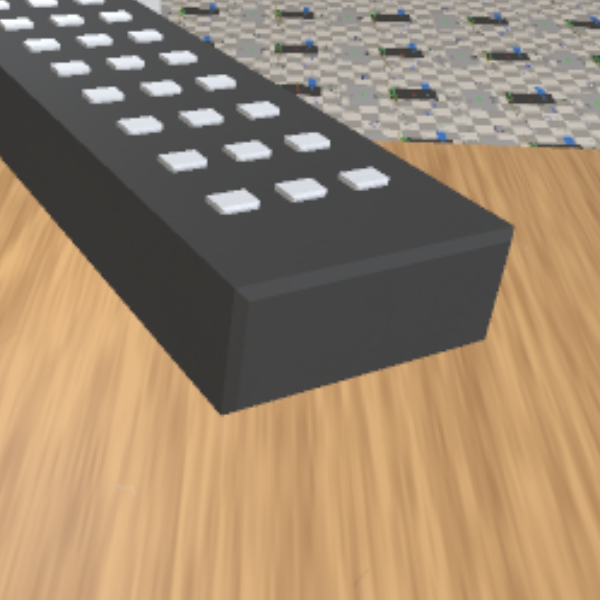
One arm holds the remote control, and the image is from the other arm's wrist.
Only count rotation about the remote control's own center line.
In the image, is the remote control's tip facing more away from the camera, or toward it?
toward
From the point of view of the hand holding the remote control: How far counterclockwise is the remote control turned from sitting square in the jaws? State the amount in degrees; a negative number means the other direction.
5
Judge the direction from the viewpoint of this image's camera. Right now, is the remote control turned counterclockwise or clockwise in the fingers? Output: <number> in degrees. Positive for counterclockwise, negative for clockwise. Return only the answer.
-5
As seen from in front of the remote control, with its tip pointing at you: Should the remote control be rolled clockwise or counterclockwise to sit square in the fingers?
counterclockwise
